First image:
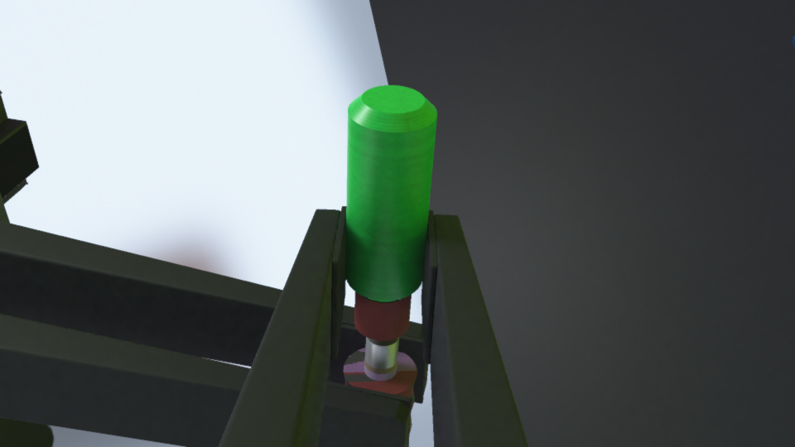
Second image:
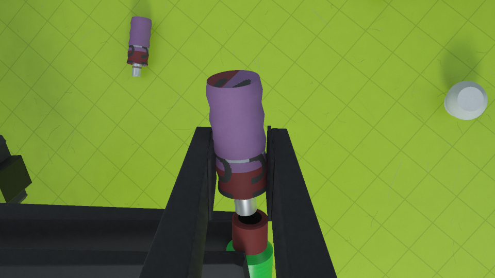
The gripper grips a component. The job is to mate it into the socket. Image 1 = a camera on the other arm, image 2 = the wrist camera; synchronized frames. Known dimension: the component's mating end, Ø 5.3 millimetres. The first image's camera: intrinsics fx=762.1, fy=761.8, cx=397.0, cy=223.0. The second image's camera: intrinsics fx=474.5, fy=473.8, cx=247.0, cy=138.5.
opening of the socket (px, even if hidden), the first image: [381, 323]
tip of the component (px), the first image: [382, 336]
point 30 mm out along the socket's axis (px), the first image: [375, 444]
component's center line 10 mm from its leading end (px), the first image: [379, 382]
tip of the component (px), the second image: [246, 210]
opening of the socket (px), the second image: [250, 217]
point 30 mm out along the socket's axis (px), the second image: [250, 103]
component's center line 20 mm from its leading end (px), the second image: [238, 136]
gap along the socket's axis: 2 mm
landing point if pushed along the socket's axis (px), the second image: [246, 216]
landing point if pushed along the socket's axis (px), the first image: [383, 327]
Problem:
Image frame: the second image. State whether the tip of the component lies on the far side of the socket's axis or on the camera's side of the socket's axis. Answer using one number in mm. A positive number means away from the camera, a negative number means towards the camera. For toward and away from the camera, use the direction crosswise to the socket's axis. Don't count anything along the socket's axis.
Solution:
0
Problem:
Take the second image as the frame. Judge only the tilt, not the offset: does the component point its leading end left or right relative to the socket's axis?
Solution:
right
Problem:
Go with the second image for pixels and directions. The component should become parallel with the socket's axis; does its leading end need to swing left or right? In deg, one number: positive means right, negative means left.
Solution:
-5
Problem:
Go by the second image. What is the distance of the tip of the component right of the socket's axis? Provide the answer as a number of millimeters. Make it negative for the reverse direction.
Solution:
-1
